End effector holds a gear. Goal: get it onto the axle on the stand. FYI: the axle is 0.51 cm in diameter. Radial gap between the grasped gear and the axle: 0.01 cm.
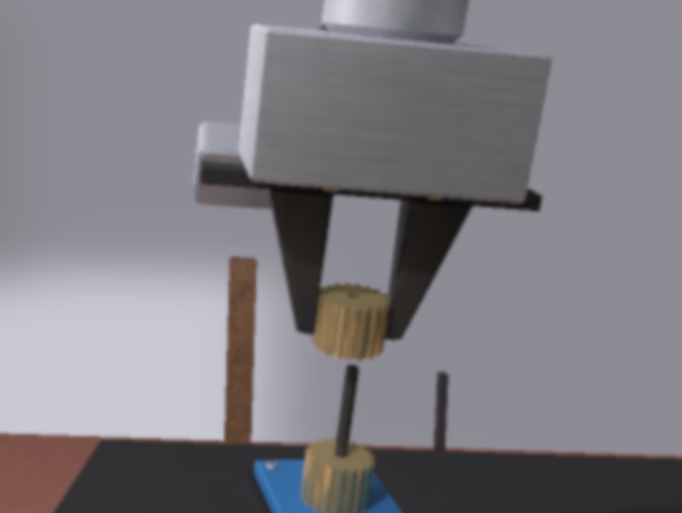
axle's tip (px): [353, 366]
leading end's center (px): [347, 345]
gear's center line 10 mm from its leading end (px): [350, 320]
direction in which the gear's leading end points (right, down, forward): [-0.07, 0.93, 0.36]
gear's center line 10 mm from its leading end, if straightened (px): [351, 319]
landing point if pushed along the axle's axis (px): [344, 365]
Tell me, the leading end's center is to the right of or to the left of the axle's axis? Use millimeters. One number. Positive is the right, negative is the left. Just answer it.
-3.0
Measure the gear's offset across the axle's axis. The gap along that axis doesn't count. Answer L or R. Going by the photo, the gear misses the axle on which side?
L
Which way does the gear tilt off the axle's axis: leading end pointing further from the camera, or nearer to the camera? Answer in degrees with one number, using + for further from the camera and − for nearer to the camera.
2
